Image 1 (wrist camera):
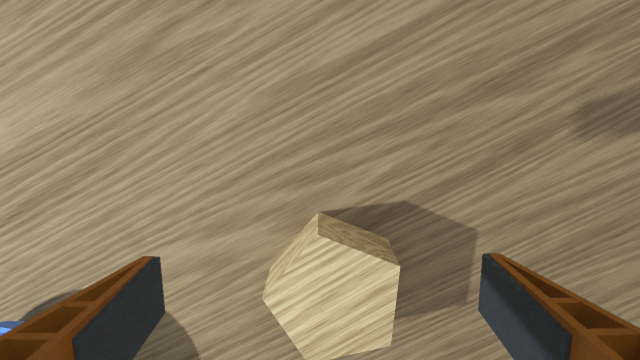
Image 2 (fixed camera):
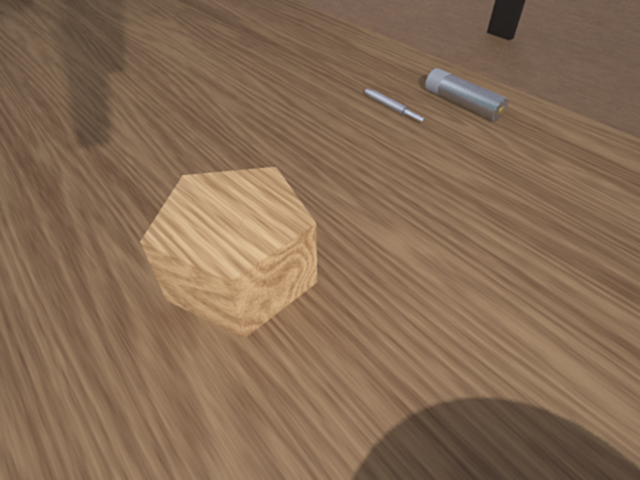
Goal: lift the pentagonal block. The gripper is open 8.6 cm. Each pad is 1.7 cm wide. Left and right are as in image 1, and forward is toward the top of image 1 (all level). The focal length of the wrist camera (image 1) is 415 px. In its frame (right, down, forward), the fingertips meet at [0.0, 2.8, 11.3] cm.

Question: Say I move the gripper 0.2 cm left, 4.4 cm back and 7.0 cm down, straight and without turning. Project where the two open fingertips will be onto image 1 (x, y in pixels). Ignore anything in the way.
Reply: [222, 304] and [409, 302]

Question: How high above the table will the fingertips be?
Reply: 6.6 cm

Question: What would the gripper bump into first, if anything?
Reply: Nothing
